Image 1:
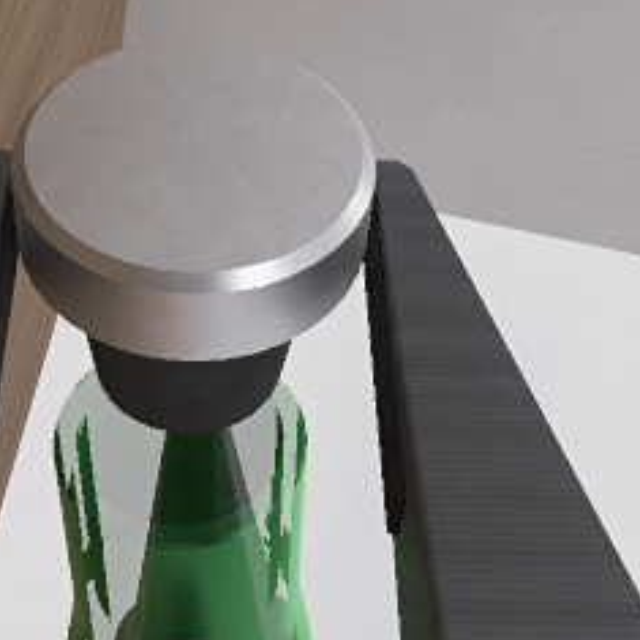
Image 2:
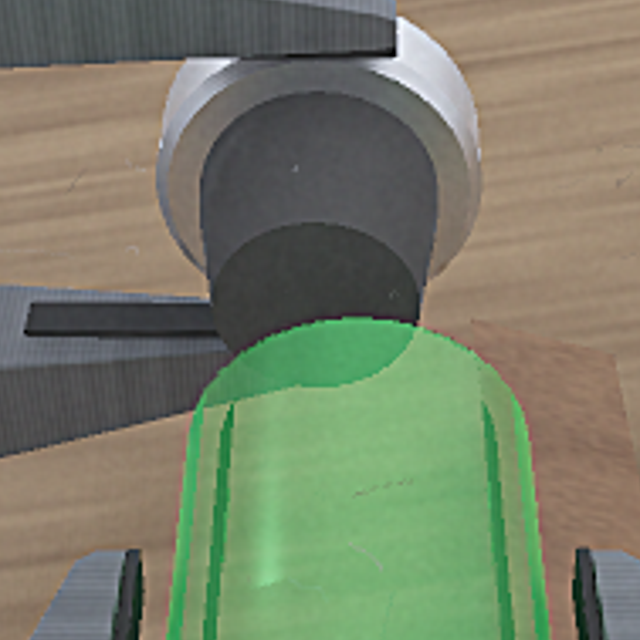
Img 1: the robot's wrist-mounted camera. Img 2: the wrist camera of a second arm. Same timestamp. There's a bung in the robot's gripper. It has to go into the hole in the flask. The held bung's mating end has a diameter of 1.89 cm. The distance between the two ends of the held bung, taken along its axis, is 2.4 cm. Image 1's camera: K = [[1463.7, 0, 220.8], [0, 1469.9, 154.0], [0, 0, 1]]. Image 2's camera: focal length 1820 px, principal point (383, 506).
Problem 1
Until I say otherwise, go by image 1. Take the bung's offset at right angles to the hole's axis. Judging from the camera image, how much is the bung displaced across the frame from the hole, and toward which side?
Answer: 1 mm toward the right

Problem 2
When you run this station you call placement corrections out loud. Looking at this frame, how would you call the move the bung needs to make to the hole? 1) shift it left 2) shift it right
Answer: 1

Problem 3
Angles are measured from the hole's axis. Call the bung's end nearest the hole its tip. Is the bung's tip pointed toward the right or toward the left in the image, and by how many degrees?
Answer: Toward the left, 2°

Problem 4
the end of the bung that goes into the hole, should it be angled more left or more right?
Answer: right

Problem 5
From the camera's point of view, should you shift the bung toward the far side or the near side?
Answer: The far side

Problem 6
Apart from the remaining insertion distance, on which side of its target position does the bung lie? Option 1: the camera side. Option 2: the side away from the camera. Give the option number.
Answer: 1
